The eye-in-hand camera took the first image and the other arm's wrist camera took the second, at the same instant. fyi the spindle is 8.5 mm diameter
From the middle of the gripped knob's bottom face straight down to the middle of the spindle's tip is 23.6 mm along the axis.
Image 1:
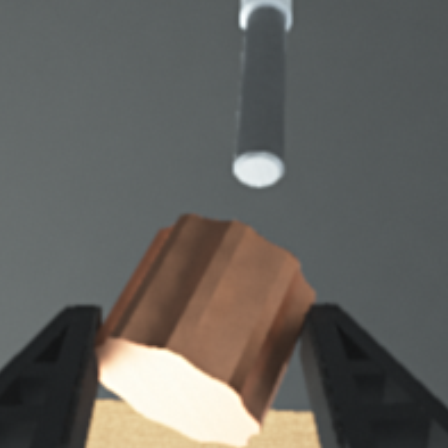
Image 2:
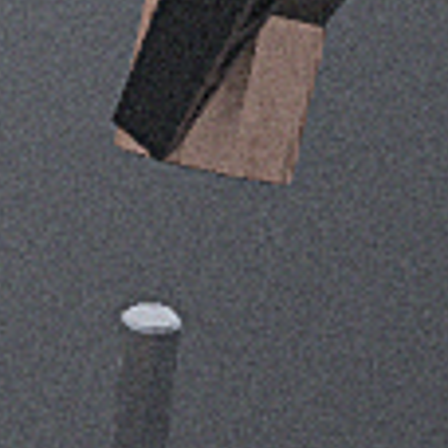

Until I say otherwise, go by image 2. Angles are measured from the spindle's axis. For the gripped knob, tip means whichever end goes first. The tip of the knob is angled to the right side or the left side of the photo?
It is angled to the left side.
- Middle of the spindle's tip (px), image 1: (258, 172)
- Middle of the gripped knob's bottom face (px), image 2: (202, 164)
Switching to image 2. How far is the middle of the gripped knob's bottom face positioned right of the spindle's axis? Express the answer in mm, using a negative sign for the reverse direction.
5
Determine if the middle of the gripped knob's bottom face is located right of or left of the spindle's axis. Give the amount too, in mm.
Right, 5 mm
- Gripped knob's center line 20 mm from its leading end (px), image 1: (176, 385)
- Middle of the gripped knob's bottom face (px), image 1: (234, 270)
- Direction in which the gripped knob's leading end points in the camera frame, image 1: [0.42, -0.73, 0.54]
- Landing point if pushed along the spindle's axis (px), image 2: (186, 316)
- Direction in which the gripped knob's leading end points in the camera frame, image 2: [-0.21, 0.96, 0.17]
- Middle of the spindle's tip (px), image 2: (152, 315)
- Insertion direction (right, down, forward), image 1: [0.09, -0.77, 0.63]
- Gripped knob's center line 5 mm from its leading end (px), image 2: (210, 129)
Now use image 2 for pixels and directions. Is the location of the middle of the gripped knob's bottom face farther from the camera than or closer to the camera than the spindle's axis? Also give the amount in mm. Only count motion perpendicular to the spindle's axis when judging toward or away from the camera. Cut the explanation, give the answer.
Farther, 1 mm
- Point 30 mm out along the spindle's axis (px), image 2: (171, 120)
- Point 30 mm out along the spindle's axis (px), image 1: (250, 322)
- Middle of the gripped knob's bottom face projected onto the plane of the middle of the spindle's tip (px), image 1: (242, 155)
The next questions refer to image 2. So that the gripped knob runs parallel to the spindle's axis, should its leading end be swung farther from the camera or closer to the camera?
Farther
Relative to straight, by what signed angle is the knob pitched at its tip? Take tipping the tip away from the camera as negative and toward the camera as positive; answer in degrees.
+18.6°
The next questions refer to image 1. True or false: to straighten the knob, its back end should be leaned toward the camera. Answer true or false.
true
